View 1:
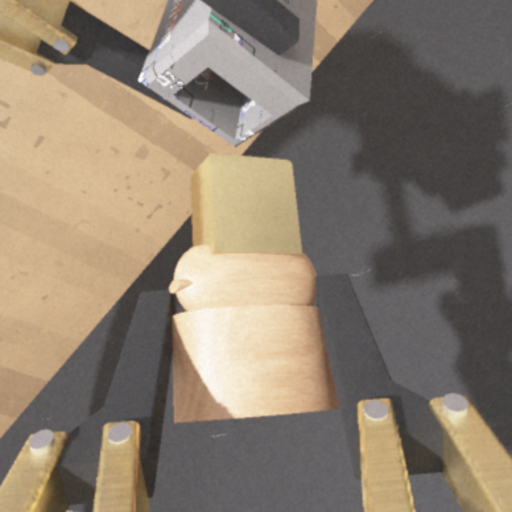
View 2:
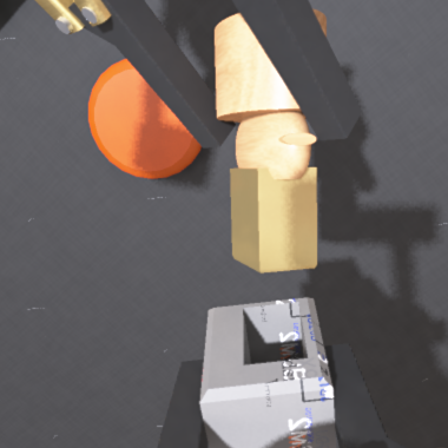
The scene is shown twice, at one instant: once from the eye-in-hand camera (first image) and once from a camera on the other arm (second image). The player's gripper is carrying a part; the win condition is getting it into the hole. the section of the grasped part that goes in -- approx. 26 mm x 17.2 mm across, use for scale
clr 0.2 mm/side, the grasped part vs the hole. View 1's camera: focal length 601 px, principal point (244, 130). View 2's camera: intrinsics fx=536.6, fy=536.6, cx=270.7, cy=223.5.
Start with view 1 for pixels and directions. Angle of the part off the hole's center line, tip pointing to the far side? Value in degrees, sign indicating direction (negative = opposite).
-16.1

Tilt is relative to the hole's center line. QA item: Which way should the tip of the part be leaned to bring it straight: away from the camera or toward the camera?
The tip should be leaned 16.1° away from the camera.

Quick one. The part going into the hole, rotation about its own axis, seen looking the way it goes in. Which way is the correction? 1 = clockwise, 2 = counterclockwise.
1

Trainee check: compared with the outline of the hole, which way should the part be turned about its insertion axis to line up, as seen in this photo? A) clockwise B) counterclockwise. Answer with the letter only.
A

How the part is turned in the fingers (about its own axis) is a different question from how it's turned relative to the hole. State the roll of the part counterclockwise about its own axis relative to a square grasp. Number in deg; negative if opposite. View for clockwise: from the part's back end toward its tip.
-25.6

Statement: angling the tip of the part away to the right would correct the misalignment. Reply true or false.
true

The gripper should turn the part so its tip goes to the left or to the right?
So the tip goes to the right.

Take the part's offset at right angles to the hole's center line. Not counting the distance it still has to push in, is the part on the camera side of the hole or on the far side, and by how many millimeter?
On the far side, 8.4 mm.

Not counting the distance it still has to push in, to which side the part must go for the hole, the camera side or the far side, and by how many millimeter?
To the camera side, 8.4 mm.
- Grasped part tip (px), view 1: (240, 166)
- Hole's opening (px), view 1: (222, 105)
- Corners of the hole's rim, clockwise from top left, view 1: (171, 95), (207, 66), (272, 115), (235, 139)
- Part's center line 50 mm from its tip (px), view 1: (253, 341)
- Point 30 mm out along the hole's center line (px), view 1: (205, 182)
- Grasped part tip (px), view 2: (272, 263)
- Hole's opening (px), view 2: (273, 331)
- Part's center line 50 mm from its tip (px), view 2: (269, 92)
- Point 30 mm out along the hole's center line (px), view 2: (262, 241)
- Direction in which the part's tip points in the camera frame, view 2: [0.02, 0.99, 0.11]
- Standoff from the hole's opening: 15.7 mm
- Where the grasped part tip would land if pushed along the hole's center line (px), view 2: (277, 306)
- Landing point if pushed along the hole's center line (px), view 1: (246, 128)

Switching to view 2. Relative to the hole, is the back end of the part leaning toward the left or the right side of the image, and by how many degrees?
Toward the right side, 5.4 degrees

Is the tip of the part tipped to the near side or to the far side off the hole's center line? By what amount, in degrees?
Near side, 20.4°

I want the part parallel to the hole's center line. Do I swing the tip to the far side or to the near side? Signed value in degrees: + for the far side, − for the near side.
20.4
